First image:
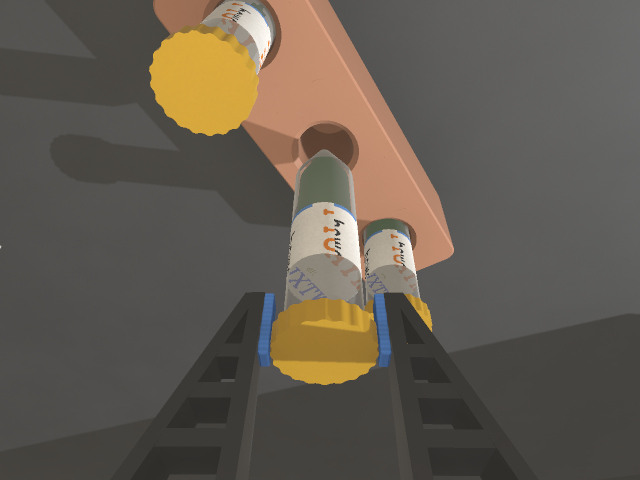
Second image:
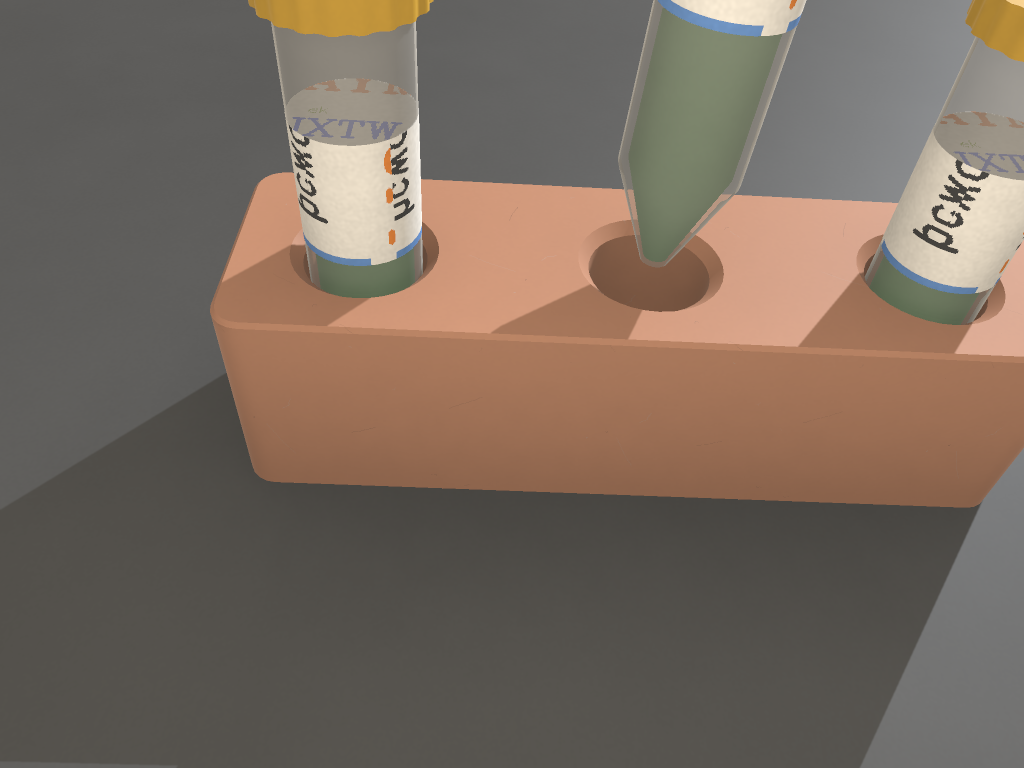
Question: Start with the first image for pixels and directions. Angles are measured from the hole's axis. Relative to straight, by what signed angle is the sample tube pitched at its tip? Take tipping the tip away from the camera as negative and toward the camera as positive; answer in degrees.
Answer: +2°

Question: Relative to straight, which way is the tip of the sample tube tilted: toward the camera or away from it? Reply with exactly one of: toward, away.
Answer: toward

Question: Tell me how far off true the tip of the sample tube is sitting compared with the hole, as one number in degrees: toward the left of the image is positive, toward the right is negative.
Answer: 3°
